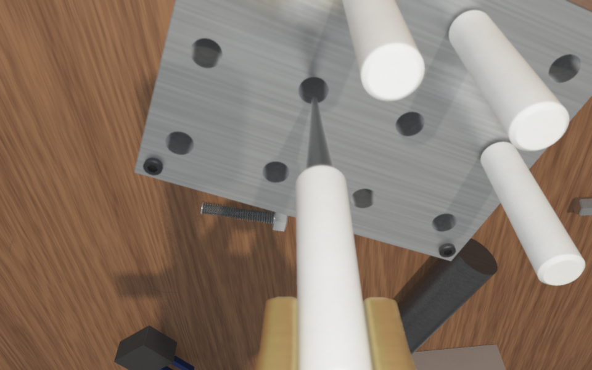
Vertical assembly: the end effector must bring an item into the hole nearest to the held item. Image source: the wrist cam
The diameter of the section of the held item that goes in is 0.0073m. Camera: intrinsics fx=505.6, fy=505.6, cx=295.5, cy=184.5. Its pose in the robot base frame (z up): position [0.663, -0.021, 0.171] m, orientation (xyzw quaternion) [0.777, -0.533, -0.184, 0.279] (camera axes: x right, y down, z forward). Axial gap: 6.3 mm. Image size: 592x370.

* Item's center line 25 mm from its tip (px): [318, 150]
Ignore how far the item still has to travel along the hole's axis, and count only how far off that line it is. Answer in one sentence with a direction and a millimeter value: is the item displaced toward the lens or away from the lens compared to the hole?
It is displaced 0.7 mm toward the lens.
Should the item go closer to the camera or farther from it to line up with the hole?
Farther
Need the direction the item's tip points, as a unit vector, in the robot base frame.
[0.00, 0.00, -1.00]
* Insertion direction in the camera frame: [-0.01, -0.63, 0.78]
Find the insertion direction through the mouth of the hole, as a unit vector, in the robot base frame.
[0.00, 0.00, -1.00]
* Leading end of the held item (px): [314, 99]
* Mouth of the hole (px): [313, 90]
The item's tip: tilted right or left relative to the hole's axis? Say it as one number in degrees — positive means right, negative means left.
0
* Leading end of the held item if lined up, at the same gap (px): [314, 101]
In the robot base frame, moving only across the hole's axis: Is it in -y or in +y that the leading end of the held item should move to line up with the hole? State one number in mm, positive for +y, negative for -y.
-0.3
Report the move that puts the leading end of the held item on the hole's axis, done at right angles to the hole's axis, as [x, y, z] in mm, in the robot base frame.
[-0.7, -0.3, 0.0]
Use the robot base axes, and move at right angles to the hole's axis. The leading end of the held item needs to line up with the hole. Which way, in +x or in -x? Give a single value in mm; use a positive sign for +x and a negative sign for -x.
-0.7
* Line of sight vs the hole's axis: 29°
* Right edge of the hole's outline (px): [328, 89]
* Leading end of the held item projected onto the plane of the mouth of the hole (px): [313, 88]
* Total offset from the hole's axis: 0.7 mm
